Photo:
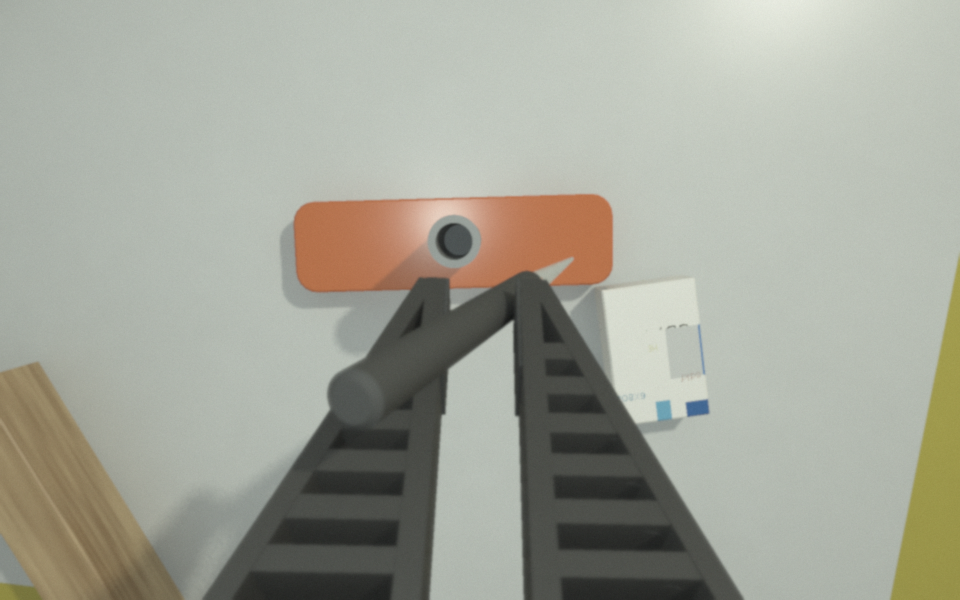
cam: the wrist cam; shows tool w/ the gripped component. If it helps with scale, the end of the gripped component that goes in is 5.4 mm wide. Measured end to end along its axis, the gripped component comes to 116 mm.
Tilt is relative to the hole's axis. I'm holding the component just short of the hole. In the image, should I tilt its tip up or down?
Down
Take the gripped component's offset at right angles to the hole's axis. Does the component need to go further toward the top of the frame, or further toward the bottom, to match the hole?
Further toward the top
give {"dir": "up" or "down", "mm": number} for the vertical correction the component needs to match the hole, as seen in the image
{"dir": "up", "mm": 4.6}
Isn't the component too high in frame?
No
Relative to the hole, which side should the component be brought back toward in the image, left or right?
Left
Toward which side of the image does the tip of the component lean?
Right
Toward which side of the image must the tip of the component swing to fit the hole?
Left
